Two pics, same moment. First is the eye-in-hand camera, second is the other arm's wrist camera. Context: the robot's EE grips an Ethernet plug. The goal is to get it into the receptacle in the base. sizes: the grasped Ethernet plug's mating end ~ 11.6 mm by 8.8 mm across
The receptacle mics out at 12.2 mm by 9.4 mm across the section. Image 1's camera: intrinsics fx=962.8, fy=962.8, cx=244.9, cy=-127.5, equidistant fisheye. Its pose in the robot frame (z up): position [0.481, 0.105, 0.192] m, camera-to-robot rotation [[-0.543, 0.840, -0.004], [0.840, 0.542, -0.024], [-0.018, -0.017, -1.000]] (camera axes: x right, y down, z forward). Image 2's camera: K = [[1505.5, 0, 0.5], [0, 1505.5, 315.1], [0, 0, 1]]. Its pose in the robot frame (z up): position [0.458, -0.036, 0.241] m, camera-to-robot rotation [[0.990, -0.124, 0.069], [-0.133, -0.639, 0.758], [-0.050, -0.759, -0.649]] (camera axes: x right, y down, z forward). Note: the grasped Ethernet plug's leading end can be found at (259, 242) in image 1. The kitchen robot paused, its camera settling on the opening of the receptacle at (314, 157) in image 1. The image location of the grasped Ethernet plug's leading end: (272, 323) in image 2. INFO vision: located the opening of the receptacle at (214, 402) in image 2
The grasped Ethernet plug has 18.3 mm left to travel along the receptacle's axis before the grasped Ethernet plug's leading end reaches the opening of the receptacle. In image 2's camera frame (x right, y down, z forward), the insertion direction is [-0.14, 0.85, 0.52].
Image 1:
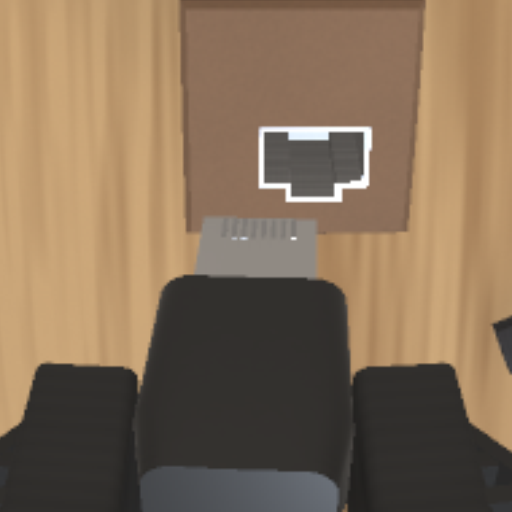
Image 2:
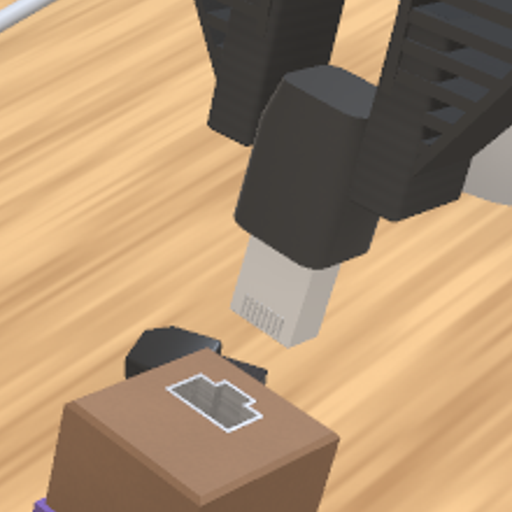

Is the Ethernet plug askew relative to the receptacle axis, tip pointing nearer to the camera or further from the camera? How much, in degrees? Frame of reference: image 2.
1° further
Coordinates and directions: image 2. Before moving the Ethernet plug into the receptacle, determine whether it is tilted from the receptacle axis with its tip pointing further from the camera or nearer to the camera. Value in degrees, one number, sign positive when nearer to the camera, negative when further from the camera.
-1
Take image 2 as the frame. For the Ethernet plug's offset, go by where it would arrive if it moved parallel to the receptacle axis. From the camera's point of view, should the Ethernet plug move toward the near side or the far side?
Toward the far side.
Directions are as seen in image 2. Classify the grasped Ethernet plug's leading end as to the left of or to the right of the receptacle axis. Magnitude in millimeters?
5 mm right
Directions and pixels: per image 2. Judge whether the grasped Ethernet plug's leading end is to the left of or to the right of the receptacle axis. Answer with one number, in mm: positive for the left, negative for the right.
-5
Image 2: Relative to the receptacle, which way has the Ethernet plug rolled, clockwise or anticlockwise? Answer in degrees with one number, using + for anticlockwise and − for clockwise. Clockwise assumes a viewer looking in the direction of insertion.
0
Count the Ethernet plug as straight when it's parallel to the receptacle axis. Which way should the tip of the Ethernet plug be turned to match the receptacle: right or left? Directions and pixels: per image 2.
Right
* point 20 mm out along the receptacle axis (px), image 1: (323, 252)
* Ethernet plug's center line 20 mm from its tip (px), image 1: (250, 368)
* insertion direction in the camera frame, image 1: [0.02, -0.23, 0.97]
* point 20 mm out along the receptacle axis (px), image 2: (242, 293)
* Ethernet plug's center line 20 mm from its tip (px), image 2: (309, 205)
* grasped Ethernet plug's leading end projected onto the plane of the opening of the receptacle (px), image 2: (245, 424)
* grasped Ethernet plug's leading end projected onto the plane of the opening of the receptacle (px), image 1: (260, 157)
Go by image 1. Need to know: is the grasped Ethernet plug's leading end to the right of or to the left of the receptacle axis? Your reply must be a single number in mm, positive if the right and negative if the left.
-7
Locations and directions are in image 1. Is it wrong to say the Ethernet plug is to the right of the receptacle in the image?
Yes
